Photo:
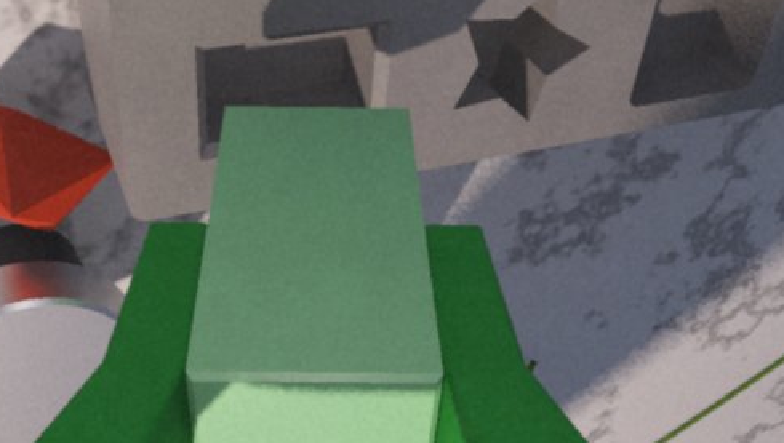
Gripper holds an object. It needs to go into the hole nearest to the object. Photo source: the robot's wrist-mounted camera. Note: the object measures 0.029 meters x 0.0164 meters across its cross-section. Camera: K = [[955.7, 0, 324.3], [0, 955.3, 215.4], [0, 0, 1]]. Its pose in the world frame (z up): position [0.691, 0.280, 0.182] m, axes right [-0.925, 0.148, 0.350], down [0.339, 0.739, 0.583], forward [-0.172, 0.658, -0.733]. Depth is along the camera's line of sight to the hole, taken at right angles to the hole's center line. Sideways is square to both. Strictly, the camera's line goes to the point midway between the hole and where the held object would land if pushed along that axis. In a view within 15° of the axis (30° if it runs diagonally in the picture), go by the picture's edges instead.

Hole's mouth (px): (295, 90)
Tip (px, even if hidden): (316, 147)
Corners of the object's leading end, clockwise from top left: (230, 107), (403, 109), (397, 184), (234, 182)
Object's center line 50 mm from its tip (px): (314, 378)
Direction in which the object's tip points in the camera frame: [0.00, -0.63, 0.78]
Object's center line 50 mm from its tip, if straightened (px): (453, 358)
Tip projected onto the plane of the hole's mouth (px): (284, 97)
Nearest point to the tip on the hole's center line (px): (328, 139)

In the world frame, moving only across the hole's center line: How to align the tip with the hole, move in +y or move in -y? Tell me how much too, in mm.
-y, 1 mm

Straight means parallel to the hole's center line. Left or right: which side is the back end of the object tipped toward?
Left

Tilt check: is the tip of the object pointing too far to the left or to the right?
right

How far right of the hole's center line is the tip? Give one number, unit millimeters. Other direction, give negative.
-2

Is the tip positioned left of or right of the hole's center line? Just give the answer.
Left

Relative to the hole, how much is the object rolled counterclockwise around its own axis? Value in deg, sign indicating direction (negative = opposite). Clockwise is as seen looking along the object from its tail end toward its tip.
2

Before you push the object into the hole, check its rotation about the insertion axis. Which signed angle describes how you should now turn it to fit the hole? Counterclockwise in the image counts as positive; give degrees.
-2°

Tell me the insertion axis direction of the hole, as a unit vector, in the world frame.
[0.00, 0.00, -1.00]

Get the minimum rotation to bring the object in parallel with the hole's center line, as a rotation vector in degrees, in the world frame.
[-3, -20, 0]

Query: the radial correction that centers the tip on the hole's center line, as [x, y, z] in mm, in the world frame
[-2.2, -0.6, 0.0]
